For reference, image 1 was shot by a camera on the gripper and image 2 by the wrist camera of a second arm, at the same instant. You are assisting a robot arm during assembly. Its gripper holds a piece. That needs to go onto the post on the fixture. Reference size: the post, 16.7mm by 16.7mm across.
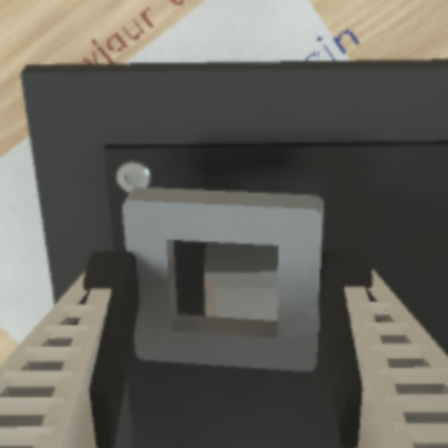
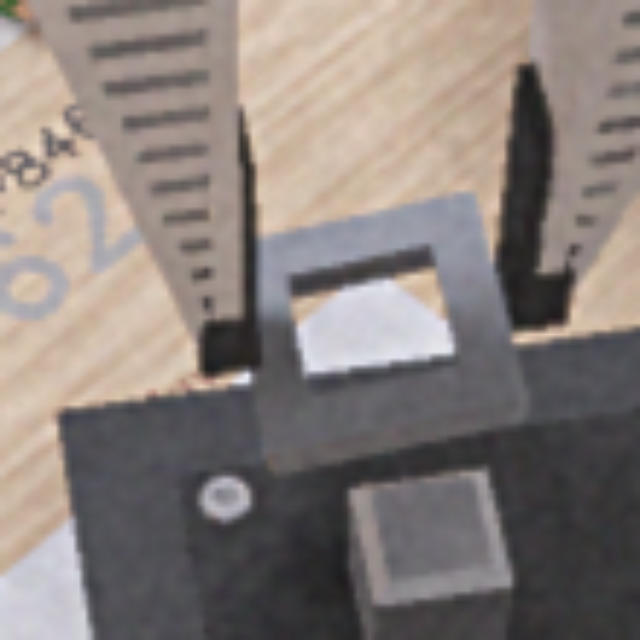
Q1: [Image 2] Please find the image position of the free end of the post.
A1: [431, 527]
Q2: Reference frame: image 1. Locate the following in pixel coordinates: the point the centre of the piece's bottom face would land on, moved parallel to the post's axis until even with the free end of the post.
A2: [228, 233]
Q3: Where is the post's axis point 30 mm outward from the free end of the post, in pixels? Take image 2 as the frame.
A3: [445, 377]
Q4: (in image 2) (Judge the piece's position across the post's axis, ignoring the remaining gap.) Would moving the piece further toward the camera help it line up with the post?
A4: Yes
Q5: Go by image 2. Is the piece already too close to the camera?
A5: No
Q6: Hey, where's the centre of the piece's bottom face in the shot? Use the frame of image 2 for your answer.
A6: [376, 344]
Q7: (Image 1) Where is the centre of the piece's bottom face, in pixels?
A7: [227, 273]
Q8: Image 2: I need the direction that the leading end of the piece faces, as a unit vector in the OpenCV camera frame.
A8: [0.13, 0.40, 0.91]
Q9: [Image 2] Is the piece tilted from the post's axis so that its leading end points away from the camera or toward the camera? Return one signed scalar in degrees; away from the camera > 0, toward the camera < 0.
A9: +1
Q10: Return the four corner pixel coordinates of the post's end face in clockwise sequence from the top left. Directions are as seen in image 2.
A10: [369, 491], [473, 475], [494, 565], [389, 580]
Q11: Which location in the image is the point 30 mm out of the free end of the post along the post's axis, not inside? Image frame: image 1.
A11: [252, 426]
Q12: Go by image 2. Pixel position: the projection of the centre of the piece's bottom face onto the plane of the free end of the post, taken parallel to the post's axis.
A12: [373, 410]
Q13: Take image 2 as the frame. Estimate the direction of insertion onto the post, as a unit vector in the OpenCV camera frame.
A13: [0.01, 0.42, 0.91]
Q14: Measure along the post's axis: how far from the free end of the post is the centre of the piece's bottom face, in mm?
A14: 13.3 mm
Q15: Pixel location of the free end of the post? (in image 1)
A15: [250, 315]
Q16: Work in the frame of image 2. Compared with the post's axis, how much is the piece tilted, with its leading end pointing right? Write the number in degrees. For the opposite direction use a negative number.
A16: +7
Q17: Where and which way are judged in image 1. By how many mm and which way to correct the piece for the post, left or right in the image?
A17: 4.0 mm right
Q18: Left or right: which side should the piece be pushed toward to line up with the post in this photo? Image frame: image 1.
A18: right
